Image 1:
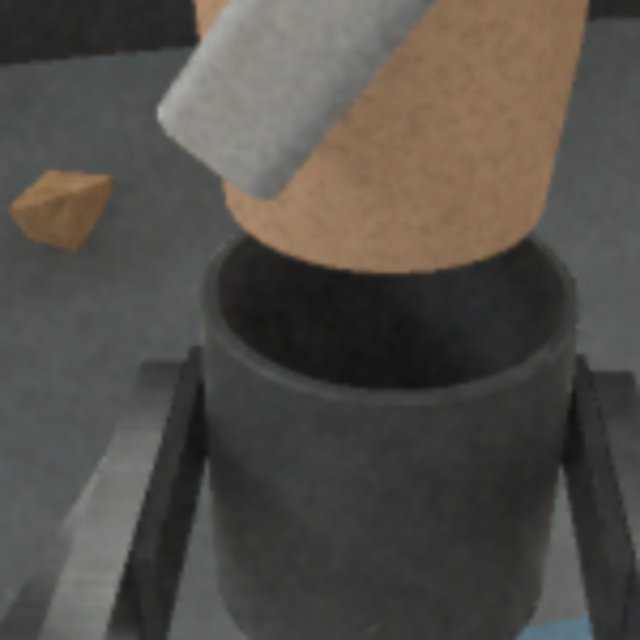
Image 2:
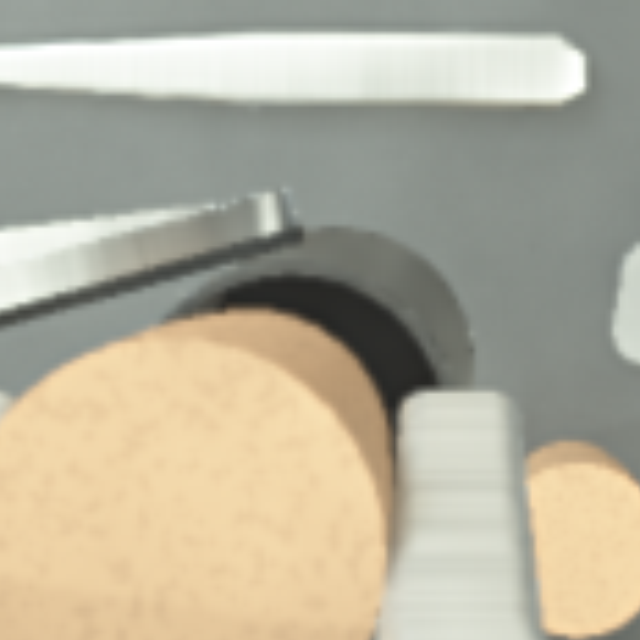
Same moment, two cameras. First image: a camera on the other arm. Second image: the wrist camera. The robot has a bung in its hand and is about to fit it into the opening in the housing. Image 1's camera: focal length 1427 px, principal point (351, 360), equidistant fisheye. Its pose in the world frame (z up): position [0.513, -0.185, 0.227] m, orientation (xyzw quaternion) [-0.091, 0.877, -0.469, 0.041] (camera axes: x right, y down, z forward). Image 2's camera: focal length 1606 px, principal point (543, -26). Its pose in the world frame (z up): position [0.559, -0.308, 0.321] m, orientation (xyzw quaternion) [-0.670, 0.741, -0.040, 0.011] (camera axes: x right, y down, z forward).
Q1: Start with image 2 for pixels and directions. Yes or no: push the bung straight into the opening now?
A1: No. Move the bung 2.1 mm right. Then slide it straight in.
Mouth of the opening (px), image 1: (391, 284)
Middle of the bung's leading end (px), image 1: (385, 186)
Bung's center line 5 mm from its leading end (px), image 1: (386, 129)
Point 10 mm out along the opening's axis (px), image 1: (395, 179)
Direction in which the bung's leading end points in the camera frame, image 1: [-0.02, 0.81, 0.59]
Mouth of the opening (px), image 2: (290, 431)
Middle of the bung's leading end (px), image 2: (247, 455)
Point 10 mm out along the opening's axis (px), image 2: (272, 456)
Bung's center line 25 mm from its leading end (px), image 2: (183, 538)
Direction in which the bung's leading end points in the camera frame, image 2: [0.00, 0.06, 1.00]
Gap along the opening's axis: 10.4 mm
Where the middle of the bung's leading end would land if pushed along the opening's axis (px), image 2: (267, 428)
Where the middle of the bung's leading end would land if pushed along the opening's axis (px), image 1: (381, 297)
